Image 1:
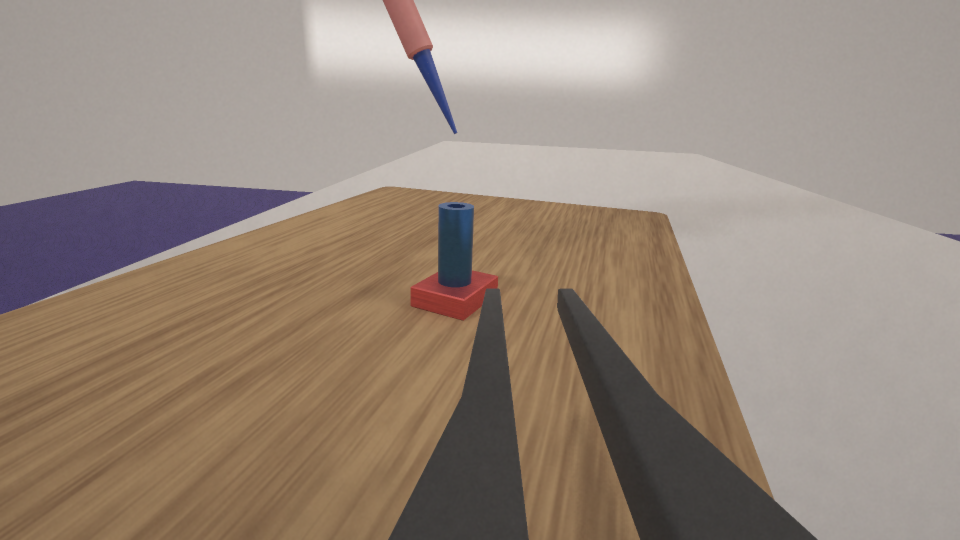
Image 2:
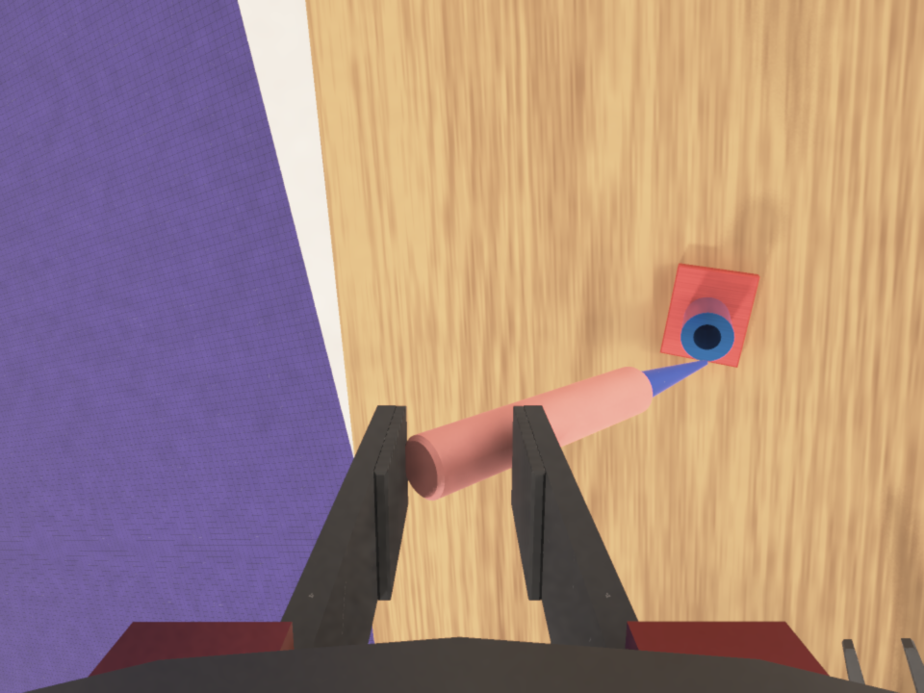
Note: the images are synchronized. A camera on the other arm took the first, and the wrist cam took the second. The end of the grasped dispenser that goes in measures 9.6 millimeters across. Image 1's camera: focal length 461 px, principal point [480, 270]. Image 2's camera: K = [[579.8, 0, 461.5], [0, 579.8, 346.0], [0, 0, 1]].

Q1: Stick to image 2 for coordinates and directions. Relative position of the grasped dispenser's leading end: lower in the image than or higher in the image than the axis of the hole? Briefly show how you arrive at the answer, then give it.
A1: Tip at [705, 362], hole at [707, 337]
Gap along the axis ≈ 38.3 mm
Pushed straight in, it lands at [704, 339]
Its miss has a component of 2.7 px down in the image
Scale that way ≈ 2.49 px/mm
Offset = 2.7 / 2.49 = 1.1 mm
Answer: Lower

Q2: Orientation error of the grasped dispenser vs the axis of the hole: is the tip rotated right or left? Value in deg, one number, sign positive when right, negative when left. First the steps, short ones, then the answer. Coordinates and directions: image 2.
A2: Tip at [705, 362]
50 mm back along its center line: [616, 395]
If it were straight, that would be at [705, 408]
The difference has a component of 90.5 px left
At about 3.93 px/mm, that's 90.5 / 3.93 = 23.0 mm
Its back end leans asin(23.0 / 50) = 27° that way, so its tip points right
Answer: 27

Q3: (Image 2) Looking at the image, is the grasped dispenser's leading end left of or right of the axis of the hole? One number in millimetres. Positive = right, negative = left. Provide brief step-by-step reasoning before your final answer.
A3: Tip at [705, 362], hole at [707, 337]
Gap along the axis ≈ 38.3 mm
Pushed straight in, it lands at [704, 339]
Its miss has a component of 1.9 px left
Scale that way ≈ 2.75 px/mm
Offset = 1.9 / 2.75 = 0.7 mm
Answer: -0.7
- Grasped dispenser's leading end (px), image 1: [455, 133]
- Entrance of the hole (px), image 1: [456, 205]
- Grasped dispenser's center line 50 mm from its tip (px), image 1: [414, 38]
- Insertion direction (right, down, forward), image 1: [-0.04, 0.94, 0.35]
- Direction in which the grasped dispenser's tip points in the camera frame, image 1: [0.40, 0.90, 0.18]
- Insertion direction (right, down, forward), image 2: [0.38, -0.21, 0.90]
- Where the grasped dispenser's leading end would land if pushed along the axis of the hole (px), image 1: [454, 206]

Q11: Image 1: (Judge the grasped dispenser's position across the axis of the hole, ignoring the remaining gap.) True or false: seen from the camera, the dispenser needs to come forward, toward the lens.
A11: False

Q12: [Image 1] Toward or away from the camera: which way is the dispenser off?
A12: Toward the camera
